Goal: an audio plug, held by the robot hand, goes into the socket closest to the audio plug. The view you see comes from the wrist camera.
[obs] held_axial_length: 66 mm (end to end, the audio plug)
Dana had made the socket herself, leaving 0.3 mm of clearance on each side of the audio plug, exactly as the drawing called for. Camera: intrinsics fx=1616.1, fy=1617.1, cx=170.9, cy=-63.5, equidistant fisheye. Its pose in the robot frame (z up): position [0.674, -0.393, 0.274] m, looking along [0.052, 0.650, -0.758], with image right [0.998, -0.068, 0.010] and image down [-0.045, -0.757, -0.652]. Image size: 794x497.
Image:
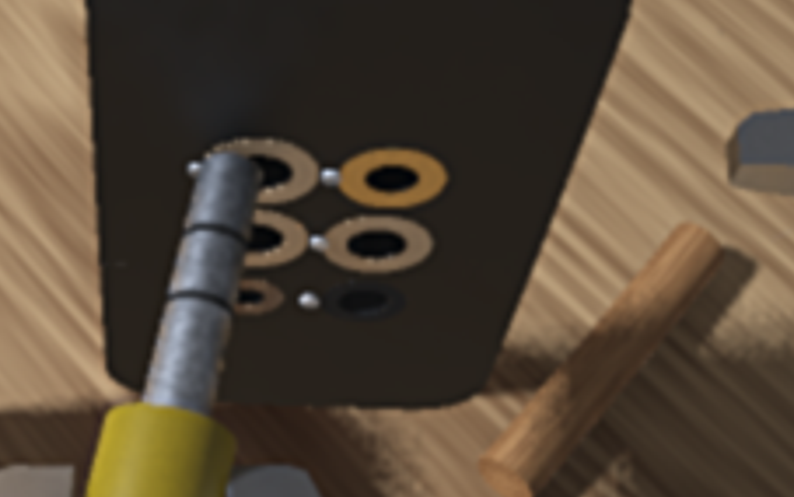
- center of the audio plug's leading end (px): (233, 164)
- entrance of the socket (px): (260, 172)
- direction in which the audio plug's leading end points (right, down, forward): [0.21, -0.74, 0.64]
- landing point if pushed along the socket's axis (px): (233, 152)
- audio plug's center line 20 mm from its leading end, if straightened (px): (224, 342)

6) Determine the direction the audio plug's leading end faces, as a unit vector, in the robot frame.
[0.27, 0.96, 0.00]

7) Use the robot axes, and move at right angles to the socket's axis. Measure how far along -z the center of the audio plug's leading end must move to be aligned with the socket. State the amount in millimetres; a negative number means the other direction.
3

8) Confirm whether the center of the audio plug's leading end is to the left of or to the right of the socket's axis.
left

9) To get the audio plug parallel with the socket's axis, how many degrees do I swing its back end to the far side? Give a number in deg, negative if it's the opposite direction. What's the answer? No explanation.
0.5

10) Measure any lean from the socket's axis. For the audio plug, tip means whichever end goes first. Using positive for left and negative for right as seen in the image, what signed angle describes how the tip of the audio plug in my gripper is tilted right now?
-8.4°

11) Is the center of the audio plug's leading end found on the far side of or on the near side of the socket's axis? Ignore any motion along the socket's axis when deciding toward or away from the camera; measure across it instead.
near side

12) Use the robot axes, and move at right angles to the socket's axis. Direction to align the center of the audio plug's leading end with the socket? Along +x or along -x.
+x

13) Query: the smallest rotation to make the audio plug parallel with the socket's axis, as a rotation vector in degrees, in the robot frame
[0, 0, 8]

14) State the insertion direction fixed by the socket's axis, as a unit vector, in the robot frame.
[0.13, 0.99, 0.00]
